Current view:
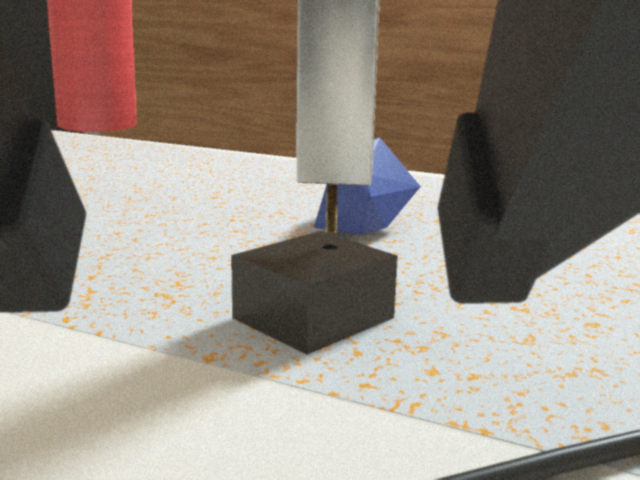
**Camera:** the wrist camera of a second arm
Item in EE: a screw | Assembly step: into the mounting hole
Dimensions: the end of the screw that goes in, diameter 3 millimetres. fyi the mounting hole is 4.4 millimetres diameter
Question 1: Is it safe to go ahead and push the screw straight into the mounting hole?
Yes. It's lined up and straight, so push it straight in.

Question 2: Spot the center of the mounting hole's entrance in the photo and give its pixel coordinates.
(329, 246)

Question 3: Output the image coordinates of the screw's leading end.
(331, 231)

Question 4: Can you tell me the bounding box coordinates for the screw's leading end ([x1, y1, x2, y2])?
[325, 229, 336, 233]

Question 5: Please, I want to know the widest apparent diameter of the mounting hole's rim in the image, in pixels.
17

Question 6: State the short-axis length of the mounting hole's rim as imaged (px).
5

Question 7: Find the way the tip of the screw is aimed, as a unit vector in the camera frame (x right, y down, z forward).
[-0.02, 0.95, 0.31]

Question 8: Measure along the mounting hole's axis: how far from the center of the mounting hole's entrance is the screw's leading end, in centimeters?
0.44 cm

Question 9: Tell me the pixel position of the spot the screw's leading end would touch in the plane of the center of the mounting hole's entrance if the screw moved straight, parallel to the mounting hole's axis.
(330, 247)
